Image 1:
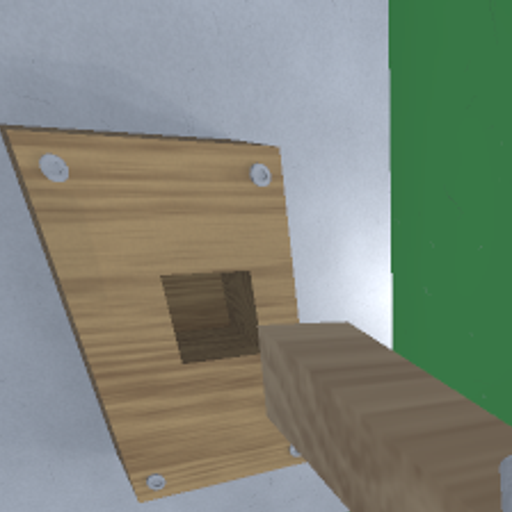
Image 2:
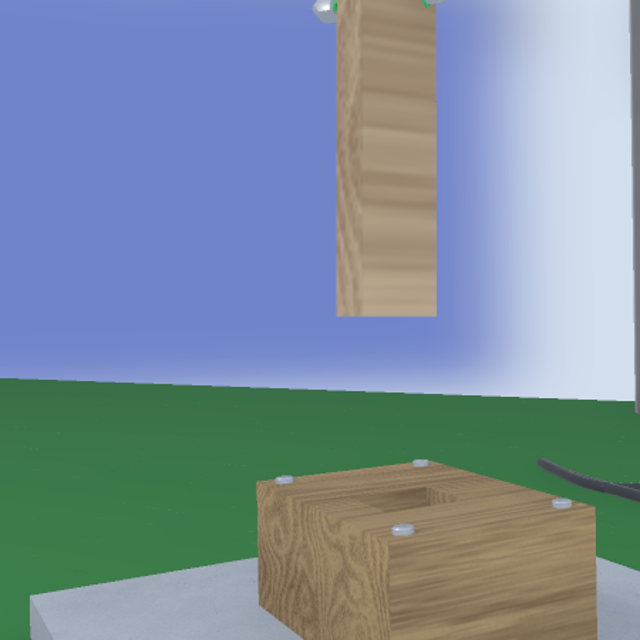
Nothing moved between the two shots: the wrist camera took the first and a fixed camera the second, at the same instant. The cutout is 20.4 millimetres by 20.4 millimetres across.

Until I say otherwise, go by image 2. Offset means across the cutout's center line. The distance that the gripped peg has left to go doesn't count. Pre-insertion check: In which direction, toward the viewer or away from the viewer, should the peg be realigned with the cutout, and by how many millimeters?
Away from the viewer, 2.5 mm
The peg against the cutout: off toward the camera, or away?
toward the camera
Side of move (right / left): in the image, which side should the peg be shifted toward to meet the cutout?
Right
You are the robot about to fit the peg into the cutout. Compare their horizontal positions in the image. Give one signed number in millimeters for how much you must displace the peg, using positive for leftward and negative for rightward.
-4.5 mm
